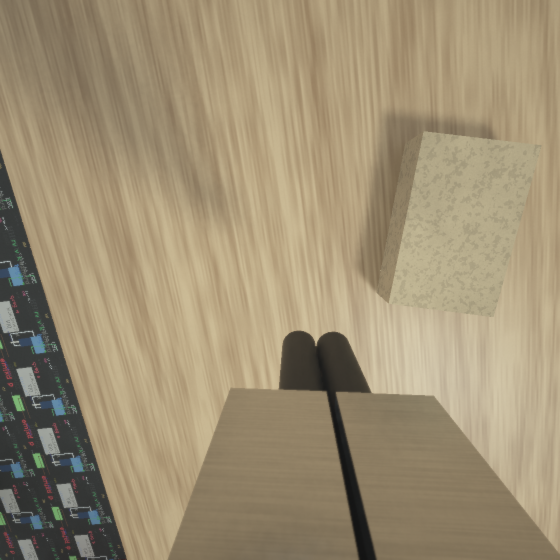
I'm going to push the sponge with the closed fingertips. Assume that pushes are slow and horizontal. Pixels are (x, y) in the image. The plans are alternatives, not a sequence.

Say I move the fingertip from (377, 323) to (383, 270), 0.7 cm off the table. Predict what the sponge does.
It slides, and turns clockwise by about 15° (seen from above).

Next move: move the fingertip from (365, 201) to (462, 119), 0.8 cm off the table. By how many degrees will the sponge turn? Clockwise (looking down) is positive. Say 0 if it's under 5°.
28

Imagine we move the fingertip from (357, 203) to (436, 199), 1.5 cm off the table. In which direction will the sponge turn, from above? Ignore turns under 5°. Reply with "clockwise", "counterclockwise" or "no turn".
clockwise
